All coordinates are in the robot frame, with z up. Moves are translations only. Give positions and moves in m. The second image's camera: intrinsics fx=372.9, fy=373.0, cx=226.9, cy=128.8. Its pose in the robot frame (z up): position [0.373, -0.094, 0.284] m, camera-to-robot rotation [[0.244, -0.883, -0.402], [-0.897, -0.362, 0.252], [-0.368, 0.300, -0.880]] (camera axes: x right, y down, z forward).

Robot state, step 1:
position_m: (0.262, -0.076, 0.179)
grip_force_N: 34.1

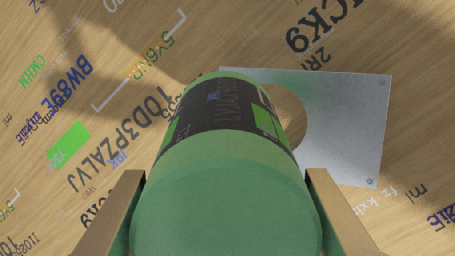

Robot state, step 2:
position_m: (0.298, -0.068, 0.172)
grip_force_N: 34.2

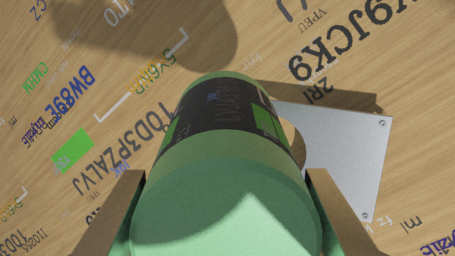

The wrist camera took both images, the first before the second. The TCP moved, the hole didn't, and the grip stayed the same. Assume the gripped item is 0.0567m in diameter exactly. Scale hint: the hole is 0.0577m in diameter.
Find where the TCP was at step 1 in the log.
(0.262, -0.076, 0.179)
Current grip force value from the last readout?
34.2 N
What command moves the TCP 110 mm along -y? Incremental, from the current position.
(0.000, -0.110, 0.000)
